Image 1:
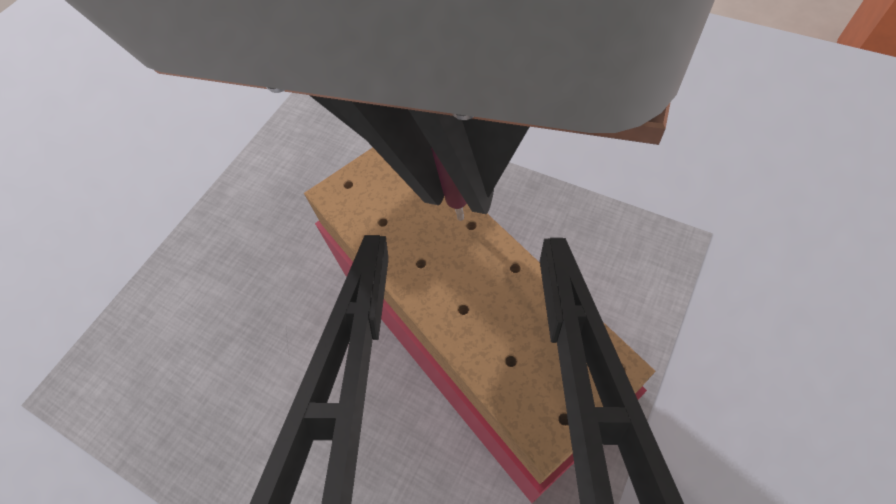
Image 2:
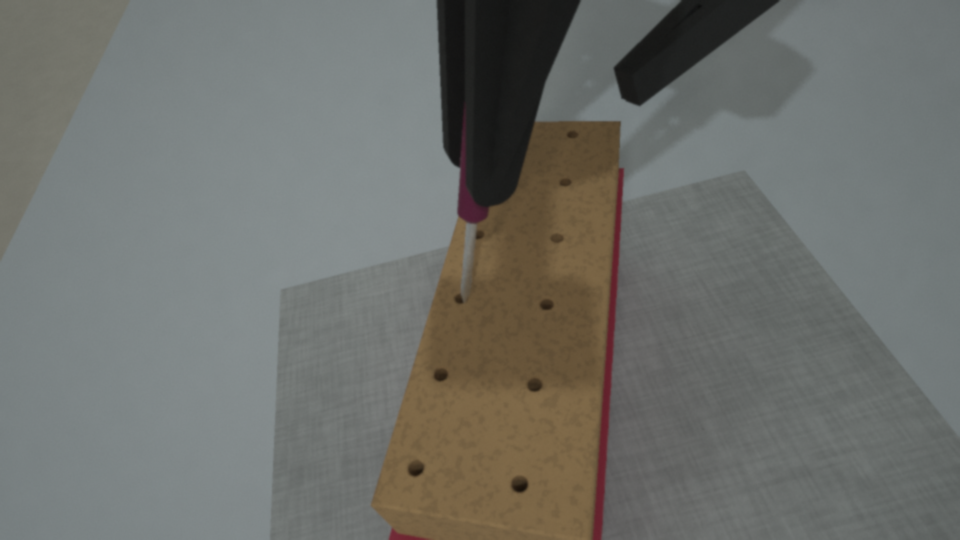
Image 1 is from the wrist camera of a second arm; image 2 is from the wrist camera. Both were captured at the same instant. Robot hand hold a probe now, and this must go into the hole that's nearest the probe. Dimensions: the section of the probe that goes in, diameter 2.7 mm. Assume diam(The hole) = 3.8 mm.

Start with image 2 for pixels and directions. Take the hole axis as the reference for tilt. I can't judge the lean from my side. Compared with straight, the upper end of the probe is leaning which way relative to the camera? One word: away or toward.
away

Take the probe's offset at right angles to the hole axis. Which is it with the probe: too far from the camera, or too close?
Too close to the camera, 4 mm.

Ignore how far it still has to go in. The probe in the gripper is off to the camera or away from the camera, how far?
To the camera, 4 mm.

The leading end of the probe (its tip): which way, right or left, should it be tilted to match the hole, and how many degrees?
Right, 16.2°

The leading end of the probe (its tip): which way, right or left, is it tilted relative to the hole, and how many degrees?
Left, 16.2°
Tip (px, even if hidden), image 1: (461, 220)
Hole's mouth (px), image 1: (471, 225)
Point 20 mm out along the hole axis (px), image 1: (468, 195)
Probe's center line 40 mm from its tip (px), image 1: (455, 187)
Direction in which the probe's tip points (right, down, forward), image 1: [0.07, 0.18, 0.98]
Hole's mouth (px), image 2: (461, 297)
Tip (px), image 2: (464, 303)
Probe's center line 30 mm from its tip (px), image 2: (472, 212)
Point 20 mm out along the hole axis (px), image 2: (447, 251)
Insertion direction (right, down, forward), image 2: [0.15, 0.63, 0.76]
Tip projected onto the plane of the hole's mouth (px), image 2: (465, 307)
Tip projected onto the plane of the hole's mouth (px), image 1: (461, 223)

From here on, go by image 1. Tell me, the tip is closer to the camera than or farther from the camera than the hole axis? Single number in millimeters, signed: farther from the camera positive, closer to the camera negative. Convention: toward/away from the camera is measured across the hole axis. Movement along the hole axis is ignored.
2

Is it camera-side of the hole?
No.
